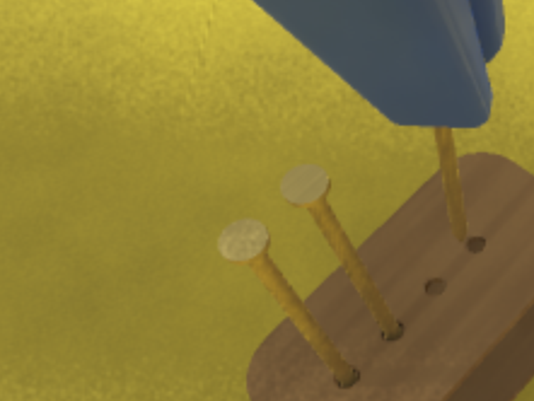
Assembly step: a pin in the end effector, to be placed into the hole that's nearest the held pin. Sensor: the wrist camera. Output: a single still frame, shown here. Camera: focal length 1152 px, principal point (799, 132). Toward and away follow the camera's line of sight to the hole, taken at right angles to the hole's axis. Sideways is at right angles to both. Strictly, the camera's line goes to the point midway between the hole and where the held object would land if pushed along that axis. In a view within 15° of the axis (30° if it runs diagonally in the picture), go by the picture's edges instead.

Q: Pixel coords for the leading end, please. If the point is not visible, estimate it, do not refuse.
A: (461, 241)

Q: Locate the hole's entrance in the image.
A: (475, 243)

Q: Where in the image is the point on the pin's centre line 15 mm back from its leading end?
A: (452, 187)

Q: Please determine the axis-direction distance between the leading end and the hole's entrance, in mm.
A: 2.4

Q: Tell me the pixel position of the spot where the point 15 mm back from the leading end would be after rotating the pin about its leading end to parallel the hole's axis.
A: (442, 192)

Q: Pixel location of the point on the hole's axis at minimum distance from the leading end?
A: (472, 236)

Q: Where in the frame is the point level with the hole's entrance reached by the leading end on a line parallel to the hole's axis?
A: (464, 249)

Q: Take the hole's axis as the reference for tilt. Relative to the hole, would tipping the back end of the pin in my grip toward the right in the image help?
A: No

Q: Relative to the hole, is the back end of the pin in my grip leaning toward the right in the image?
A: Yes

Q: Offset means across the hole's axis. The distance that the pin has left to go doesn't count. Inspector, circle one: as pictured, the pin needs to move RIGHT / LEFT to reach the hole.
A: Right

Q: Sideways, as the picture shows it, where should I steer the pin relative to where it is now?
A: Further right
